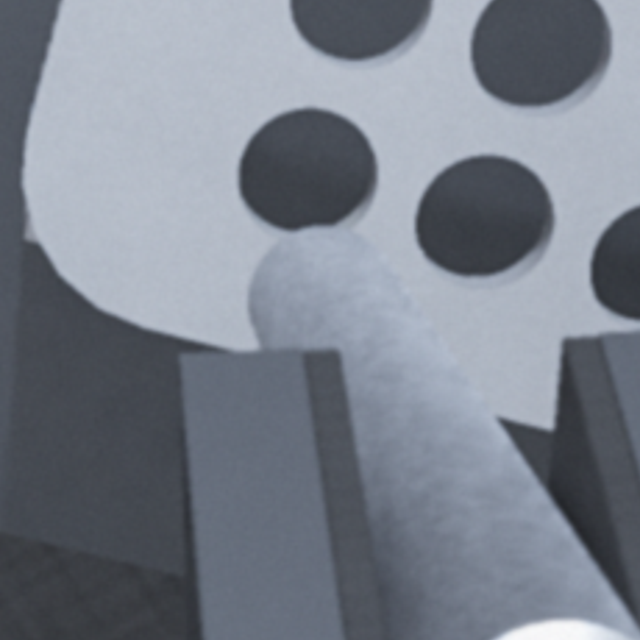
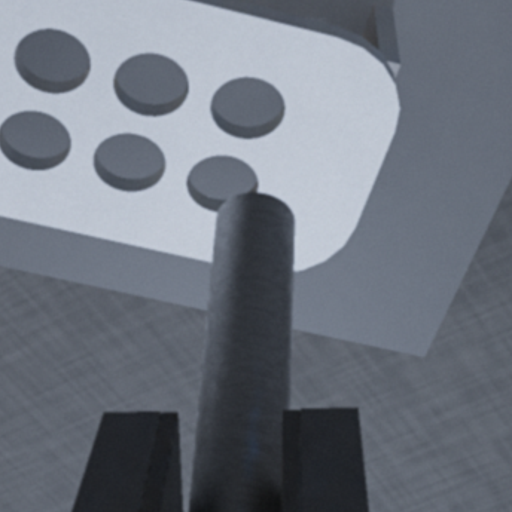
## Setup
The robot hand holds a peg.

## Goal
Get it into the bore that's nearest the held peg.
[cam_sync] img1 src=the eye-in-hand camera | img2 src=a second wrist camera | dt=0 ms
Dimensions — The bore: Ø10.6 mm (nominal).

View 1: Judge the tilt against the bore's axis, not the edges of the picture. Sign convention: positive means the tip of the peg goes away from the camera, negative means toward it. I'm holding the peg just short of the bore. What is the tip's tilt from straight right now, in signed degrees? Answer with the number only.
3
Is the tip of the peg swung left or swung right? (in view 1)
It's swung left.
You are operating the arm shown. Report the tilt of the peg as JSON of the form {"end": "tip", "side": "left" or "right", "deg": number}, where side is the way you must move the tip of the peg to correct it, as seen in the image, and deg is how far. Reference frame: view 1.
{"end": "tip", "side": "right", "deg": 3}
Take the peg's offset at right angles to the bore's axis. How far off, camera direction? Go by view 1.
0.7 mm too far from the camera.
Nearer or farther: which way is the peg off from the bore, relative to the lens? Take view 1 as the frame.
Farther
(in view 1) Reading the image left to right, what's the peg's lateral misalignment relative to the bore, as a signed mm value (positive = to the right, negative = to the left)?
-1.9 mm
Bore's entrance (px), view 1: (308, 176)
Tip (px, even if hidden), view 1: (321, 296)
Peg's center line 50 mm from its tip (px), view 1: (454, 550)
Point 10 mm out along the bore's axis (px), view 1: (321, 212)
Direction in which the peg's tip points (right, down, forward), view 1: [-0.06, -0.22, 0.97]
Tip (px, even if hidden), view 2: (255, 215)
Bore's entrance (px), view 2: (247, 108)
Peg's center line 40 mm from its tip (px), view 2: (240, 478)
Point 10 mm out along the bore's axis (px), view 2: (246, 149)
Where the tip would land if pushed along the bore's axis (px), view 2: (258, 101)
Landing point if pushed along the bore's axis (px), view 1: (287, 193)
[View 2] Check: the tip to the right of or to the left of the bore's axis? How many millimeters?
Right, 1.5 mm
